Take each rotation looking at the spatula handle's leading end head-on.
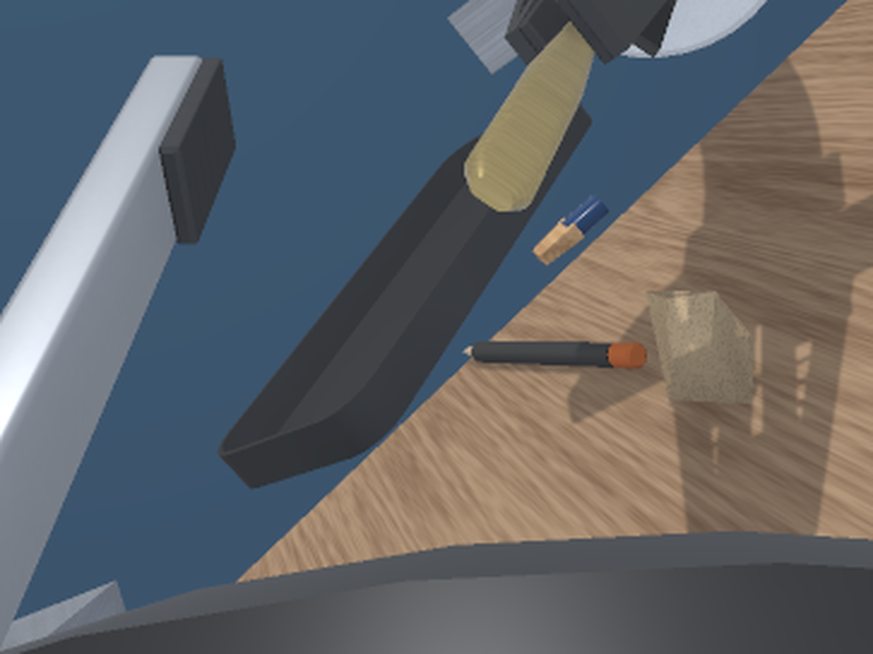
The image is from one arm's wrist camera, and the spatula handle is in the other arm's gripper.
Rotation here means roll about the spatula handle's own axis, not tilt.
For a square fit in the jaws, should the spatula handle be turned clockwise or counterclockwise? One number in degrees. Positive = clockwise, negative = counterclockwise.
18
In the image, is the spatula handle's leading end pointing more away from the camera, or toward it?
Toward
